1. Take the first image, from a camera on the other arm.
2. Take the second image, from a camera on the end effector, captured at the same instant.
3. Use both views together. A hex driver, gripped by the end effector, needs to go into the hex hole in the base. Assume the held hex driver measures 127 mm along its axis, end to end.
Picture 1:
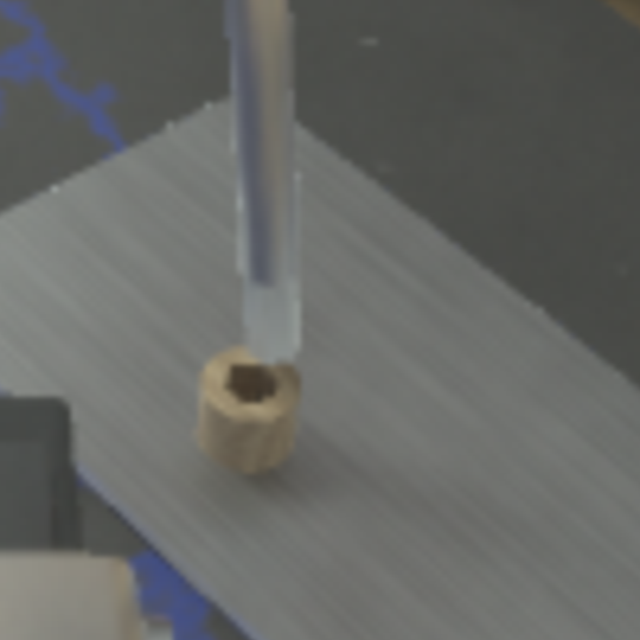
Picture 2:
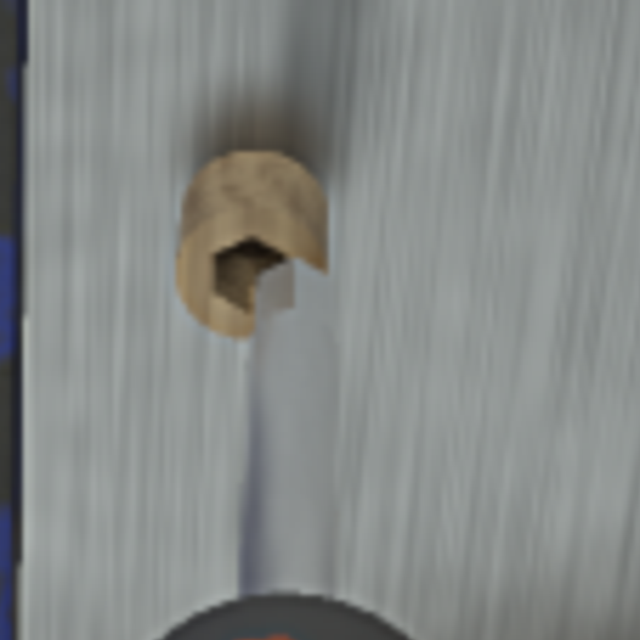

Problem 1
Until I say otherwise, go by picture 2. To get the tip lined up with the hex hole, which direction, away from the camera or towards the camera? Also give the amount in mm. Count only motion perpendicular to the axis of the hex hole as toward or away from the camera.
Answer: 0.3 mm away
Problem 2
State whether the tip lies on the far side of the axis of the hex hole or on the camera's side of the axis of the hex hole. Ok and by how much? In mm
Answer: 0.3 mm to the camera's side
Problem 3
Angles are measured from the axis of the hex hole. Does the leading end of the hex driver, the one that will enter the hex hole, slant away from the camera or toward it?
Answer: away
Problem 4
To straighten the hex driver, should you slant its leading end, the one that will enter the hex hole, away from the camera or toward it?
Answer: toward
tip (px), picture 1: [273, 350]
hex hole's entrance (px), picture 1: [251, 383]
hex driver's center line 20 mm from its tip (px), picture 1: [266, 184]
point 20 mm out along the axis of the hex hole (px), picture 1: [267, 237]
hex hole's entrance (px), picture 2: [251, 275]
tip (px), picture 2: [293, 294]
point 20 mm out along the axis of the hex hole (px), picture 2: [239, 439]
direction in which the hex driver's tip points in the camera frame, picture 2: [0.03, -0.51, 0.86]
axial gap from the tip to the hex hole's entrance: 2.6 mm
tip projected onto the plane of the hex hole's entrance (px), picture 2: [294, 274]
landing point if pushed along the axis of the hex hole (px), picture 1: [271, 368]
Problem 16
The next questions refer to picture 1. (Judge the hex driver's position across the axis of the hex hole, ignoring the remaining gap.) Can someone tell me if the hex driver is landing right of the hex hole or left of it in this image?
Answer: It's landing right of it.
